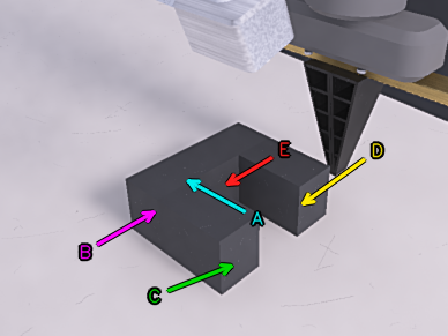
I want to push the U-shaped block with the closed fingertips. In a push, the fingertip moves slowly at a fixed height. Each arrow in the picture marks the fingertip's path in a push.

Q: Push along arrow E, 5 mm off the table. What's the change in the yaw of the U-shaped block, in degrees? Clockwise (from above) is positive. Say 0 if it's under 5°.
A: -9
